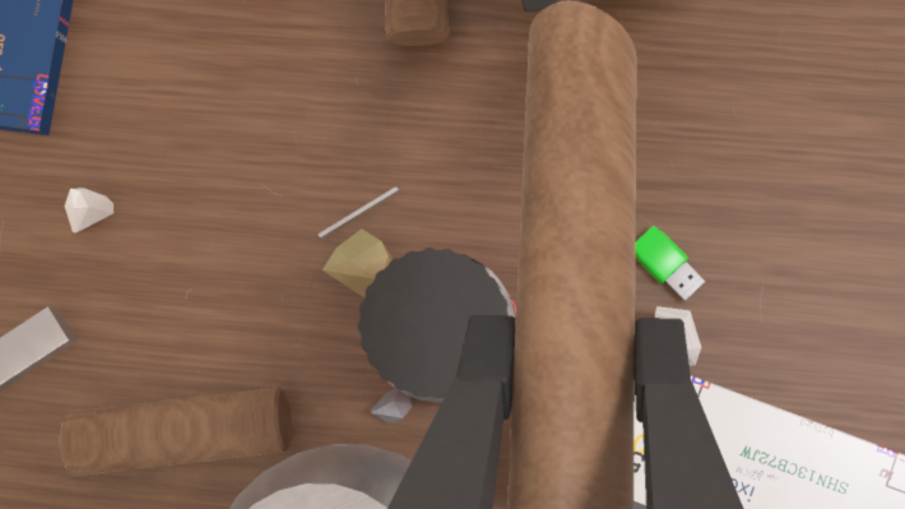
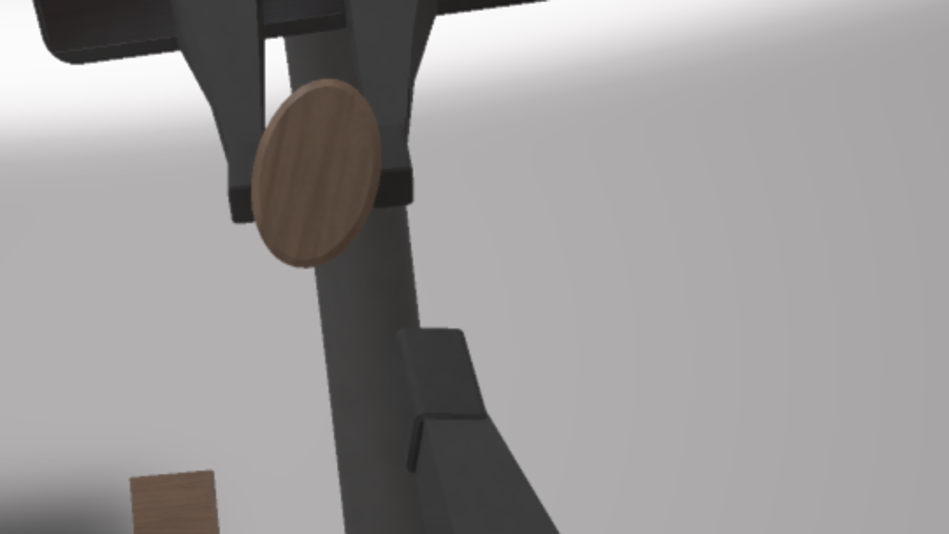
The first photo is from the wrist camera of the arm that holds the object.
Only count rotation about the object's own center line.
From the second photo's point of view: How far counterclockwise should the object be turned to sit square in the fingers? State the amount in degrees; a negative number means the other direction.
+17
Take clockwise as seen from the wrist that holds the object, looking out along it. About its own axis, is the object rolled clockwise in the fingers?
No
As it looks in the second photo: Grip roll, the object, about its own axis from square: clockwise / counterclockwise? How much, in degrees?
Clockwise, 17°
